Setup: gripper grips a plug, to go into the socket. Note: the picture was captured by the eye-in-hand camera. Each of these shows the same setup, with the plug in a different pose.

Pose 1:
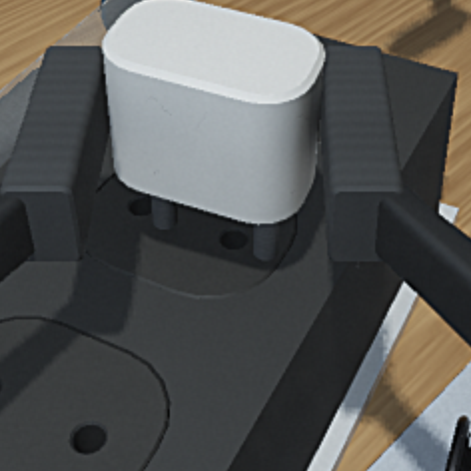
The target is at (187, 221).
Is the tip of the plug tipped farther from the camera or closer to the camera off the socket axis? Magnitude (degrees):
Farther, 3°
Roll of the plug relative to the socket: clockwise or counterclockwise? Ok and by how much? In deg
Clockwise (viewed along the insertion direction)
Counterclockwise, 7°
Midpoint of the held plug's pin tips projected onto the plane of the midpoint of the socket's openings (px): (214, 240)
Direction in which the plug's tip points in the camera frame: [-0.04, 0.77, 0.64]

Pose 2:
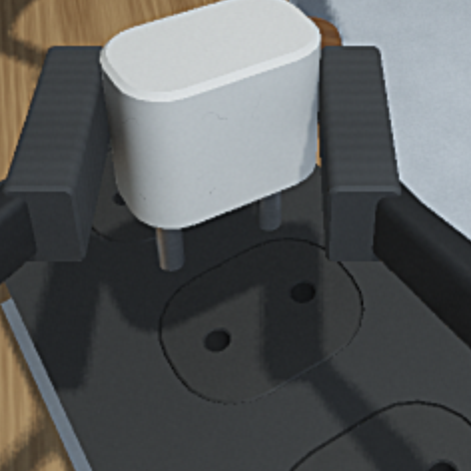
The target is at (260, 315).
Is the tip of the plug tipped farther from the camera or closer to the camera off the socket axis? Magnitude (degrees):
Closer, 4°
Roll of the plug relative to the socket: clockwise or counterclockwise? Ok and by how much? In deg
0°
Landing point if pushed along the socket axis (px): (240, 322)
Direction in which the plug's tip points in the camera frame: [0.00, 0.80, 0.61]

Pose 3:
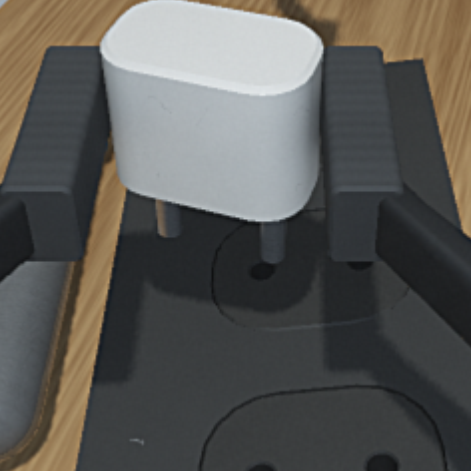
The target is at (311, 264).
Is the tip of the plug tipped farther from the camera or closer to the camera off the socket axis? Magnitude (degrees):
Farther, 3°
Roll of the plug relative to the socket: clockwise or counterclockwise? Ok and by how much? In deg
Clockwise, 19°
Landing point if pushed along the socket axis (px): (237, 312)
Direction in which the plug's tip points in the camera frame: [0.00, 0.80, 0.61]

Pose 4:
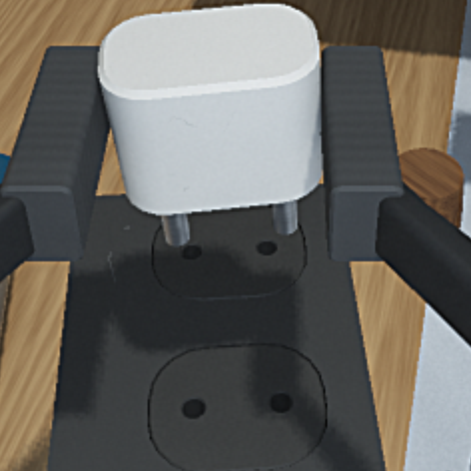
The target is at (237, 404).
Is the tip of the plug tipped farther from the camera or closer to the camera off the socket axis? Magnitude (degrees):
Farther, 2°
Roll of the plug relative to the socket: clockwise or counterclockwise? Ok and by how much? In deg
Counterclockwise, 1°
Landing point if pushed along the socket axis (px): (238, 416)
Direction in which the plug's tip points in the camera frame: [0.05, 0.74, 0.67]

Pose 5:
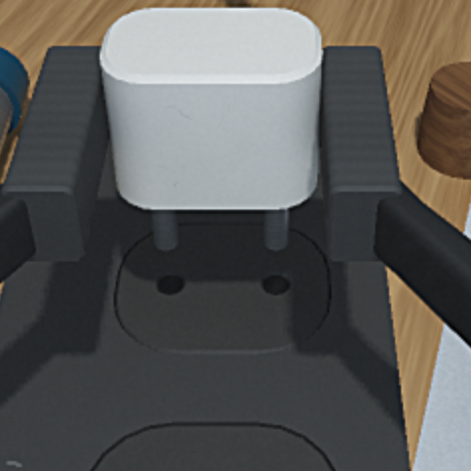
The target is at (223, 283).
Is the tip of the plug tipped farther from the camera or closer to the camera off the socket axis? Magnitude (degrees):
0°
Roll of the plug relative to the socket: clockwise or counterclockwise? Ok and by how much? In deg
0°
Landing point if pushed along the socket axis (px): (223, 283)
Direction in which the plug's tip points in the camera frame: [0.00, 0.80, 0.61]

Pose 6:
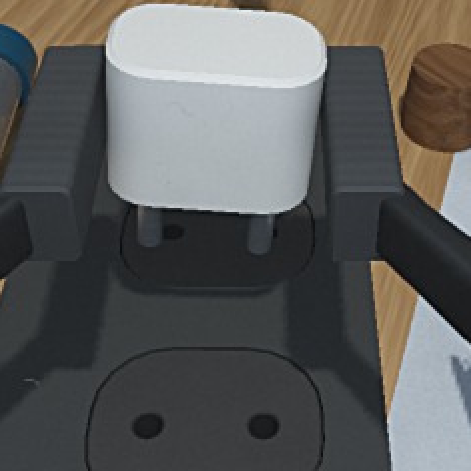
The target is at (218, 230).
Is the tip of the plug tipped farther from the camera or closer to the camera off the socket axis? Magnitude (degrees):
0°
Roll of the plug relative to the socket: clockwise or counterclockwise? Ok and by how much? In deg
0°
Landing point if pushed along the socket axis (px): (207, 306)
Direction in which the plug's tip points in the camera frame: [-0.09, 0.80, 0.60]

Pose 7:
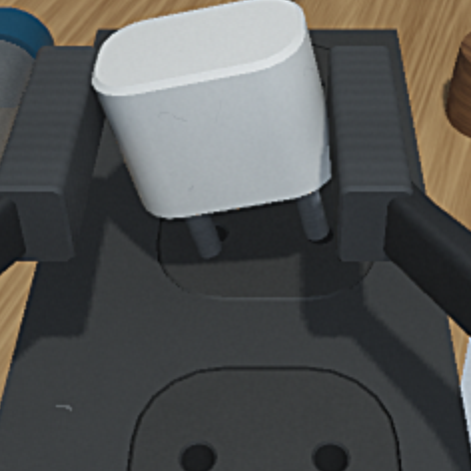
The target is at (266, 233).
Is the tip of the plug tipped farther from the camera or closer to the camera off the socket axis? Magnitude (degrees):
Closer, 2°
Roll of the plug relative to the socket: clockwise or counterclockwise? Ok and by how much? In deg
0°
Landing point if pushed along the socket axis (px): (263, 252)
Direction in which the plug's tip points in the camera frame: [0.23, 0.79, 0.58]

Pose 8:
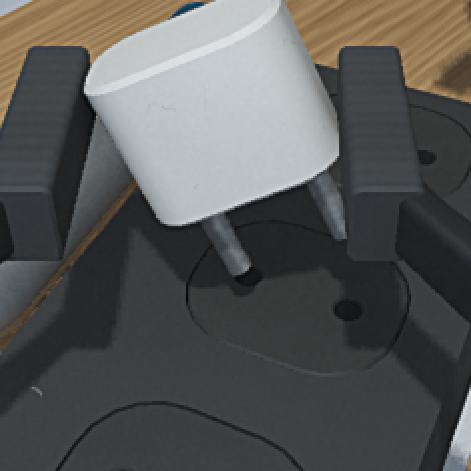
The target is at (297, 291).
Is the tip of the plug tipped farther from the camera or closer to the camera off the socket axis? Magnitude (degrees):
Closer, 11°
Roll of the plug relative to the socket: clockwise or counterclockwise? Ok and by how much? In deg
Counterclockwise, 24°
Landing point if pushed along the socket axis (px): (292, 302)
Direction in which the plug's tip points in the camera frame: [0.41, 0.82, 0.39]
